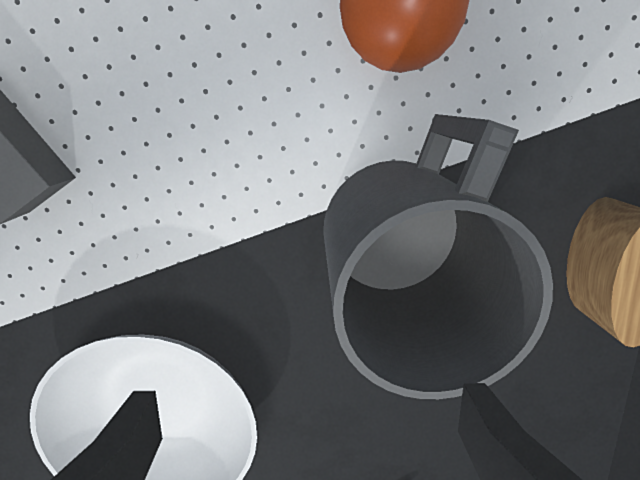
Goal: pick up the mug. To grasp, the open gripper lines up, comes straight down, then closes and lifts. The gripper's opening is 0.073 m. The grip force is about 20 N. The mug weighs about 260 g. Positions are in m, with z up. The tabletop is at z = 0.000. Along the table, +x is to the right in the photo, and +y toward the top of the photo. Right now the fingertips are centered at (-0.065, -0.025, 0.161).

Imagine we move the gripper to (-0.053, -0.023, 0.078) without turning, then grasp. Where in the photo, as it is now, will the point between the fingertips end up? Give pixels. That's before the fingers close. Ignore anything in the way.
(335, 271)

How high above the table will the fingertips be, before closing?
0.078 m

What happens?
It's held firmly, and lifts cleanly.

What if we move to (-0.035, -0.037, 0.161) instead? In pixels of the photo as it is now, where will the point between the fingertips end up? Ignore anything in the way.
(429, 449)

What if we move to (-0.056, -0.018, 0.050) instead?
(326, 240)

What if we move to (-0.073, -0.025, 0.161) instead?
(275, 413)

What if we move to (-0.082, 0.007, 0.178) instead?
(211, 335)

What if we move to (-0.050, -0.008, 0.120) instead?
(353, 279)

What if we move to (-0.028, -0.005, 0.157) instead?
(463, 327)
